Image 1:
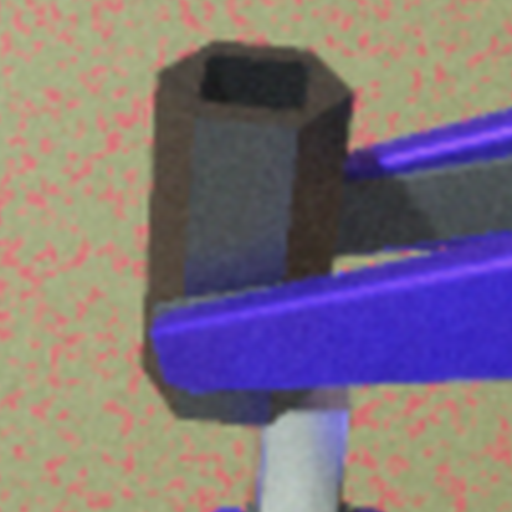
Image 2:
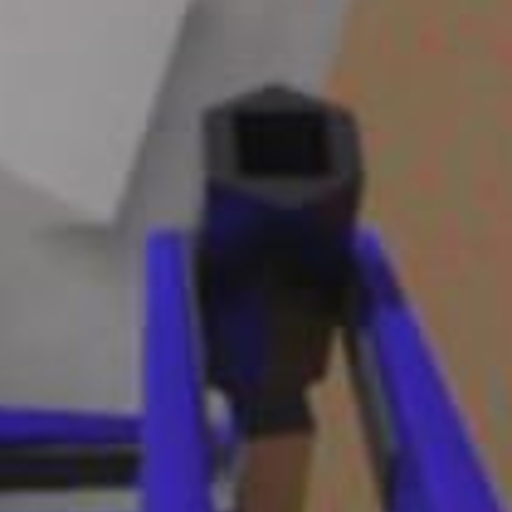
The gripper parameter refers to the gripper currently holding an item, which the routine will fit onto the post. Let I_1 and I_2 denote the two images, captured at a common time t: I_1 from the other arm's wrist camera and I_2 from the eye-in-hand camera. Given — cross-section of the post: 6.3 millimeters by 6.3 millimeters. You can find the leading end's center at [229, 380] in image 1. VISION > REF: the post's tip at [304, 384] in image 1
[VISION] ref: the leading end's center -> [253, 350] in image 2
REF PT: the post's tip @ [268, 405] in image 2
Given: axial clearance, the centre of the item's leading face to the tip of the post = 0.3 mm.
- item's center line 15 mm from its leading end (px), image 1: [245, 195]
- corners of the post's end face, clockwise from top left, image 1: [256, 358], [344, 358], [352, 411], [262, 411]
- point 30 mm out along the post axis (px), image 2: [302, 119]
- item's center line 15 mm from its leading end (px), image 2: [271, 222]
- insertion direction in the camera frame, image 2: [0.01, 0.67, 0.74]
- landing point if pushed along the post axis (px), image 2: [253, 353]
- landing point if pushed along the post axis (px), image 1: [228, 384]
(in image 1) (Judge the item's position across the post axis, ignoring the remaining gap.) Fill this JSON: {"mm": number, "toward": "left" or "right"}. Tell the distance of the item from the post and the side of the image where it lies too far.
{"mm": 5, "toward": "left"}
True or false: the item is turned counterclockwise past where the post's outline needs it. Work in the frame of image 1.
False
